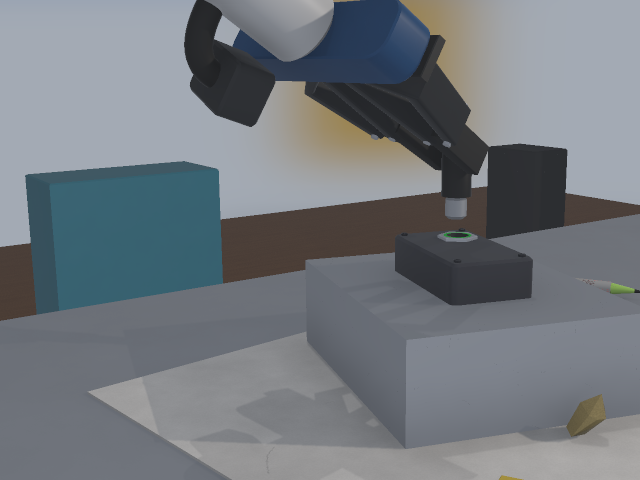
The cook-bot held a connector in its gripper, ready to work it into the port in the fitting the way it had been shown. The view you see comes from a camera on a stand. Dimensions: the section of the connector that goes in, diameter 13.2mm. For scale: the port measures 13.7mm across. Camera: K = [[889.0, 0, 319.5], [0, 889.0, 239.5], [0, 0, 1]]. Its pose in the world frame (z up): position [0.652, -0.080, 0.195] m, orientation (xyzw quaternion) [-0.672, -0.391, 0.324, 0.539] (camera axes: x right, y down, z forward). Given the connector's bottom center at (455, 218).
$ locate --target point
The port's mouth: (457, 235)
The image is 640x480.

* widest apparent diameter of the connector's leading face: 15 px
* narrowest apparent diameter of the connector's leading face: 3 px
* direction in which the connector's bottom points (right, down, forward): [0.01, 0.98, 0.21]
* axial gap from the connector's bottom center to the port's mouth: 10.4 mm
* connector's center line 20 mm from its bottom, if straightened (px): (456, 186)
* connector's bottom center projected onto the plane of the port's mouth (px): (455, 234)
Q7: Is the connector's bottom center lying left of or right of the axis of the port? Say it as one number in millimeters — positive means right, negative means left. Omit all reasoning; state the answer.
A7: -1.3
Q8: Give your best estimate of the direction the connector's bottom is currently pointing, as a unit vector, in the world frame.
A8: [0.00, 0.00, -1.00]
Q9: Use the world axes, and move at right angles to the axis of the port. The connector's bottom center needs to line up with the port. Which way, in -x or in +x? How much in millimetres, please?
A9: 1.6 mm +x
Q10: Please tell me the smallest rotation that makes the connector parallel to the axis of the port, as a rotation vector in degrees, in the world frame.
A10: [0, 0, 0]
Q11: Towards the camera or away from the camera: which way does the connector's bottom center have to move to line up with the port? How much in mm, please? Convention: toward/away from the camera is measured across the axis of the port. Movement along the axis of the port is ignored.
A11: Hard to tell from this view: probably between 10.0 mm towards and 3.0 mm away. A closer look or another angle would help.
